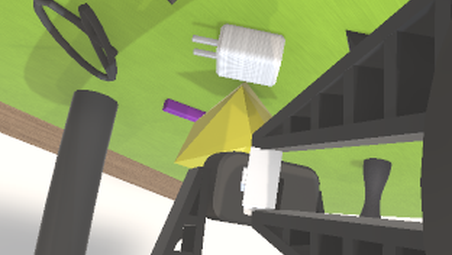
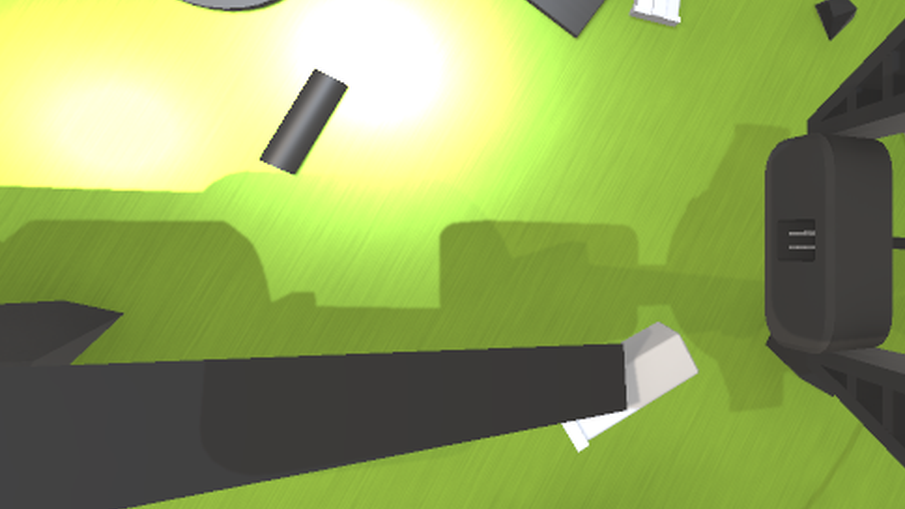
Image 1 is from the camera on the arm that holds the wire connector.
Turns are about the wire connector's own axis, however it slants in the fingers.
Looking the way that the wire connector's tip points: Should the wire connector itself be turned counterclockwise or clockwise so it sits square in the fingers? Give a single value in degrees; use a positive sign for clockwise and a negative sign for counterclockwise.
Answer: -8
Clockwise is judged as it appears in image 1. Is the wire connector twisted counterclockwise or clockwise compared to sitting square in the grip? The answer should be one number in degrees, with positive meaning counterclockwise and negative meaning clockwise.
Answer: -8
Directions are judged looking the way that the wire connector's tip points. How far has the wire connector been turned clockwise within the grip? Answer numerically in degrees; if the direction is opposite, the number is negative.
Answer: 8
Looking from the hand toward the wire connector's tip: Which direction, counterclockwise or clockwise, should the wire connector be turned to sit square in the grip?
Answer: Counterclockwise
